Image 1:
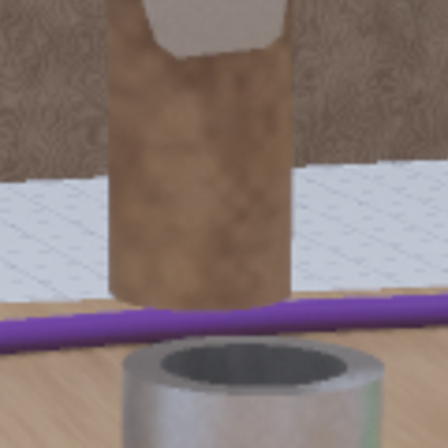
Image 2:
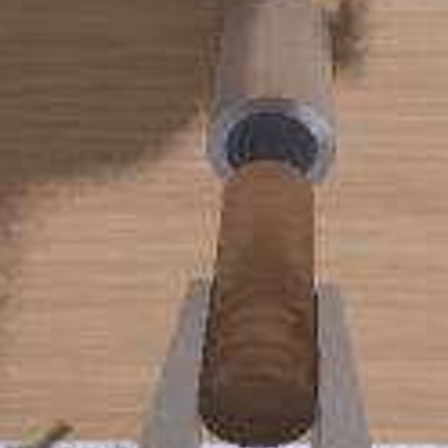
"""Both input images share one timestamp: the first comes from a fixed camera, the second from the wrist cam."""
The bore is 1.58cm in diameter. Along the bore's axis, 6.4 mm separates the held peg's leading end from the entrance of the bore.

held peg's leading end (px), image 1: (200,291)
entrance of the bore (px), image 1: (253,364)
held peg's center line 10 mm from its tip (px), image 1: (200,173)
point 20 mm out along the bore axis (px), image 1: (257,129)
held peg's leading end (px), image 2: (268,196)
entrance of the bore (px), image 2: (271,150)
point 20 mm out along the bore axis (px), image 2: (267,231)
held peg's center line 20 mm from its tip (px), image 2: (264,286)
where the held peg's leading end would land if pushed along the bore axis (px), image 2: (269,171)
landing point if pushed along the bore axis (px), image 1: (199,366)
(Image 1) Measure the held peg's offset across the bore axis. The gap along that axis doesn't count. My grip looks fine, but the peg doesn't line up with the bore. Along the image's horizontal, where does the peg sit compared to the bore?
To the left of it.
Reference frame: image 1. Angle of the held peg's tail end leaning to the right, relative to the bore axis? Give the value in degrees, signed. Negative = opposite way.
-1
